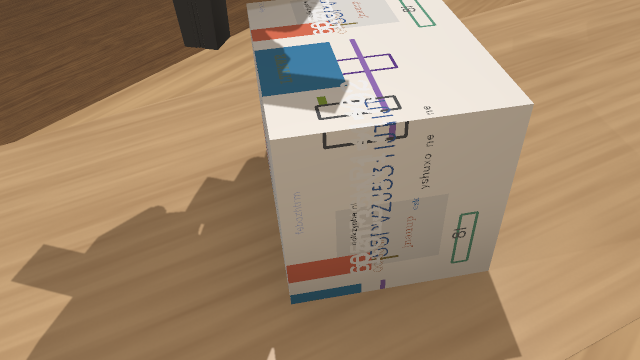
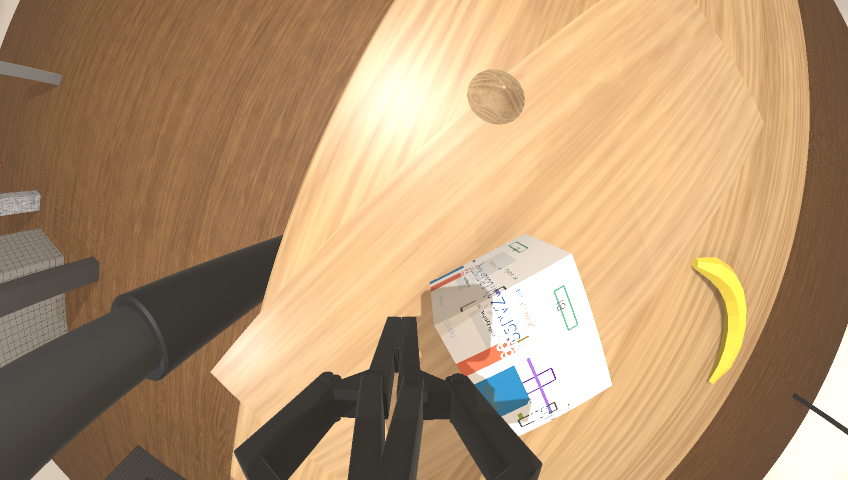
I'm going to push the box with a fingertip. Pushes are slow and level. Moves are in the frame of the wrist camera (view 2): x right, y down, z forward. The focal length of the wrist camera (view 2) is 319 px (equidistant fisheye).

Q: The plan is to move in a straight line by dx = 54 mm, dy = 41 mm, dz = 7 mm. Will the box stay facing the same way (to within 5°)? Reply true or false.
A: false

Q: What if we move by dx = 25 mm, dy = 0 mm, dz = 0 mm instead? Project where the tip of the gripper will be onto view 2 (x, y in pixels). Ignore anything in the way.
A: (452, 327)

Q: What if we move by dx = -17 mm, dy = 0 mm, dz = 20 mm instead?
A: (374, 317)

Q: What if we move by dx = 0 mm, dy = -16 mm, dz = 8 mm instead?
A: (402, 294)

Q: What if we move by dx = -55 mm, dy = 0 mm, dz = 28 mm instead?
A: (316, 312)

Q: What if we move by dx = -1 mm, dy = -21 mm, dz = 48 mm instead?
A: (405, 276)

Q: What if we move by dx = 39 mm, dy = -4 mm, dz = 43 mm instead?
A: (467, 304)

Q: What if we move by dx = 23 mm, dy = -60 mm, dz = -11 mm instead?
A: (448, 206)
